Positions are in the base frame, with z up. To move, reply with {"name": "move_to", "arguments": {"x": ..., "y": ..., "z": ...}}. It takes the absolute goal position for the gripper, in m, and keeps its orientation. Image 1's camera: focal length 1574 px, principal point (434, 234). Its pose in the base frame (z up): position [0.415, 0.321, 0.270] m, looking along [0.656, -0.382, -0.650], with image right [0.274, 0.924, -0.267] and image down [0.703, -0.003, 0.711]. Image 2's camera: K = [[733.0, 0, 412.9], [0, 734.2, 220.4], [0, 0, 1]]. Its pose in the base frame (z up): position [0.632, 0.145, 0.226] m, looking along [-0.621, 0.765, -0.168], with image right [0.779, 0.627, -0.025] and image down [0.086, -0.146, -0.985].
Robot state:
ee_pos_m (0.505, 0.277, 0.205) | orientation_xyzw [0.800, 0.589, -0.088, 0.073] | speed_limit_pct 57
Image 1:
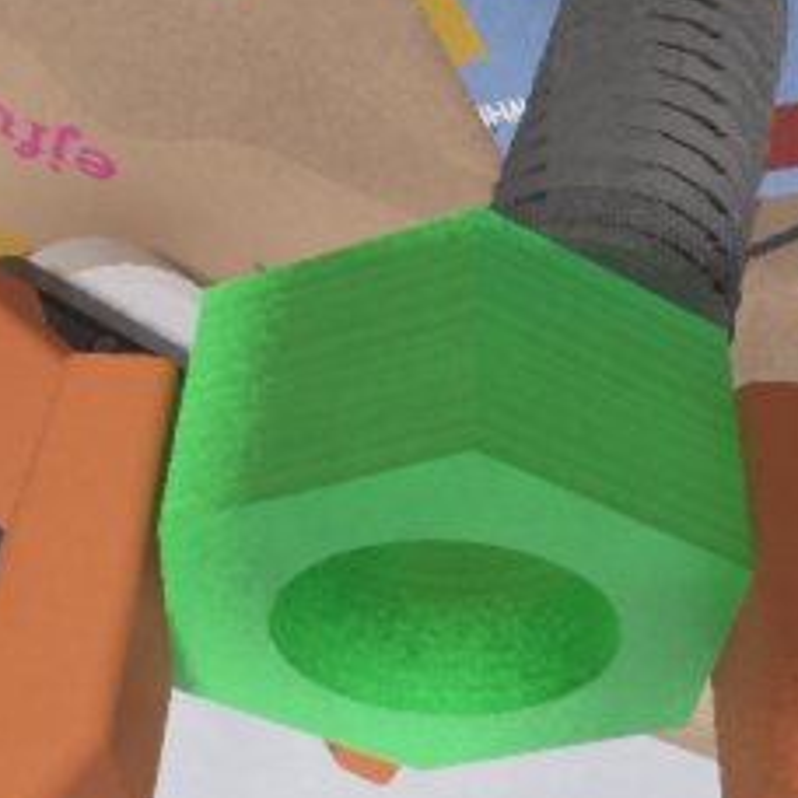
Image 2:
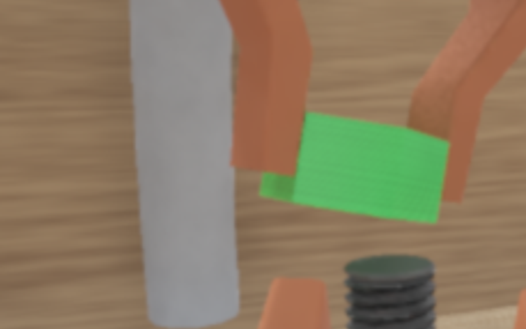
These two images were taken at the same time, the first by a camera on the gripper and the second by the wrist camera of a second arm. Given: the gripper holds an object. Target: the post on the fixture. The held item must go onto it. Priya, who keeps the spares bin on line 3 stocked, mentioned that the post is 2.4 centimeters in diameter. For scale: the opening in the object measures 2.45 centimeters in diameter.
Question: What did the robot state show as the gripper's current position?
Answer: (0.505, 0.277, 0.205)
